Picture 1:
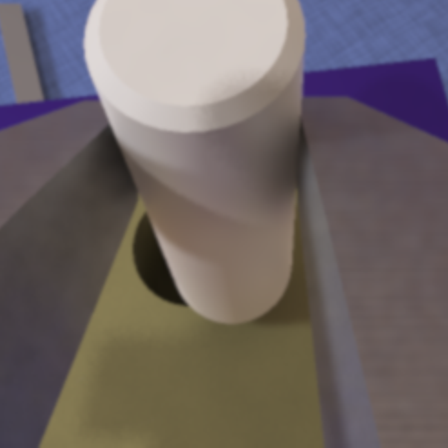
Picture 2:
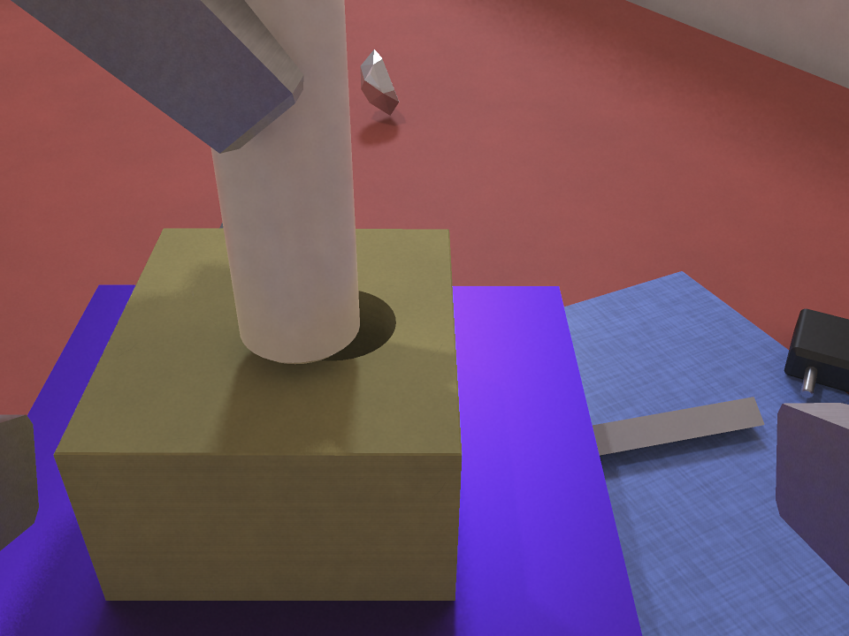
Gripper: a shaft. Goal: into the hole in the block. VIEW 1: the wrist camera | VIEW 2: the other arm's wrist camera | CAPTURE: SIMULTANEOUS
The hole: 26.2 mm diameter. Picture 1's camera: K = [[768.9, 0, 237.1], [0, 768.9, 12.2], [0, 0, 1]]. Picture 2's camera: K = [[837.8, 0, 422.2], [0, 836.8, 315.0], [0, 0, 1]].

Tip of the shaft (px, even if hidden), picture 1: x=232, y=263
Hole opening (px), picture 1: x=192, y=243
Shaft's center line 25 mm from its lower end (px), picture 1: x=226, y=225
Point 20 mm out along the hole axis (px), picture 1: x=182, y=213
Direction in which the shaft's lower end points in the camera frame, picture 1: [0.04, 0.56, 0.83]
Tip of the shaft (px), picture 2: x=300, y=332
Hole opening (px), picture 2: x=336, y=322
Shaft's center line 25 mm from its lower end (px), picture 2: x=290, y=228
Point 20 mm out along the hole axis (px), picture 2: x=330, y=244
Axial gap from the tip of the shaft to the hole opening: 3.9 mm
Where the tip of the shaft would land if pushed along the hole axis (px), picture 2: x=302, y=347
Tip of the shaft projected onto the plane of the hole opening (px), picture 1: x=233, y=269

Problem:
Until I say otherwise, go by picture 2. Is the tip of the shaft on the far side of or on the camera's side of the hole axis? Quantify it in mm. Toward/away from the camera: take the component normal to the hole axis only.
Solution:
7.5 mm to the camera's side

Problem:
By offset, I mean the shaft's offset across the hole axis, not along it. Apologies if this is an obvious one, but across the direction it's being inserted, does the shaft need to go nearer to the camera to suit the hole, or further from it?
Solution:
further
